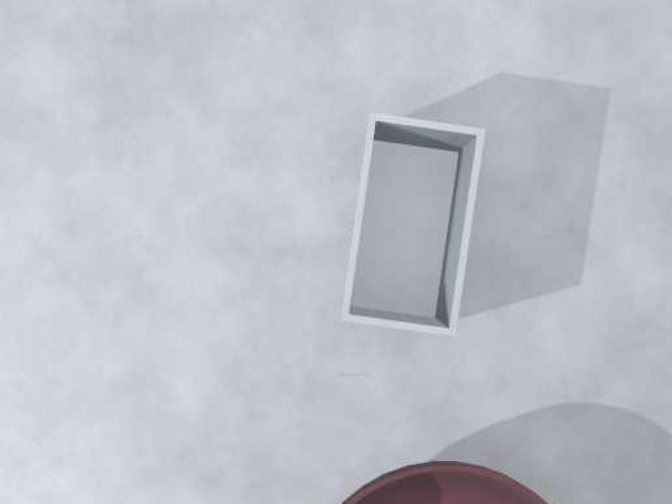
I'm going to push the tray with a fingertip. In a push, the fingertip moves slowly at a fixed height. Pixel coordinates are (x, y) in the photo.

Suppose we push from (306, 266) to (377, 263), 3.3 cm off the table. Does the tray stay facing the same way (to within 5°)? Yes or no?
No
